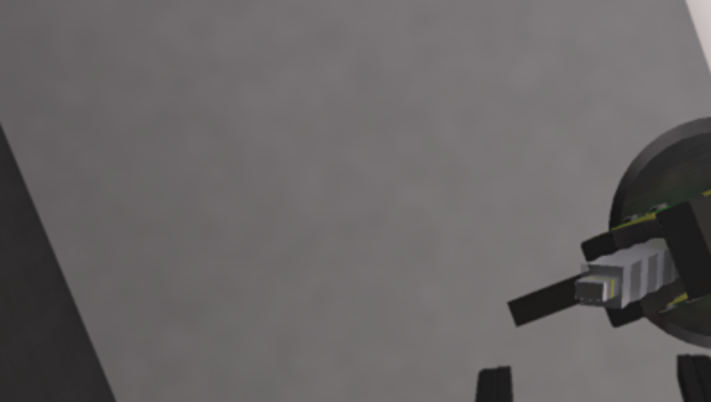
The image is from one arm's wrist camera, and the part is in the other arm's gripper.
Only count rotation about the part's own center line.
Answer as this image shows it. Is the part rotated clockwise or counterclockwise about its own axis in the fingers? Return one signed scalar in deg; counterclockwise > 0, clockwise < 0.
-24.9
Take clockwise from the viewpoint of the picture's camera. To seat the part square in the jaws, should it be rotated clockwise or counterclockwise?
counterclockwise
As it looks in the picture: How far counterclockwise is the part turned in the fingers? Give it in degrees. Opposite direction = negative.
-24.9
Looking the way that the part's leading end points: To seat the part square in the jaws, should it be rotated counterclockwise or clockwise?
clockwise
